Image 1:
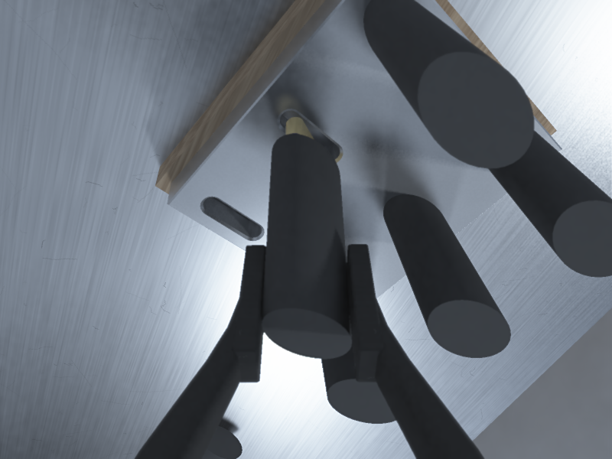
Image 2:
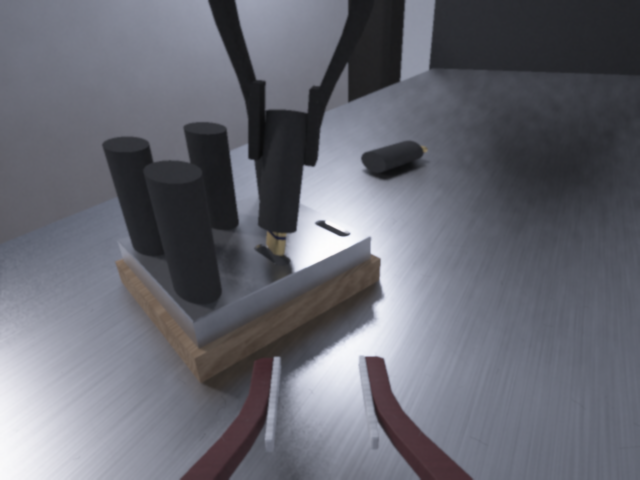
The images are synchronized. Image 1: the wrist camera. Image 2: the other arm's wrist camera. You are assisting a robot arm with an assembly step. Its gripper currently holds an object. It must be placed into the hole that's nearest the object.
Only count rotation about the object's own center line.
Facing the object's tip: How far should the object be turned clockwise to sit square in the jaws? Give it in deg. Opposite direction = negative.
-23
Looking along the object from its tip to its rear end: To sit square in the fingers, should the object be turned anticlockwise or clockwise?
Anticlockwise
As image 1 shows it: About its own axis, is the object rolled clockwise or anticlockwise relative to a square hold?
Anticlockwise
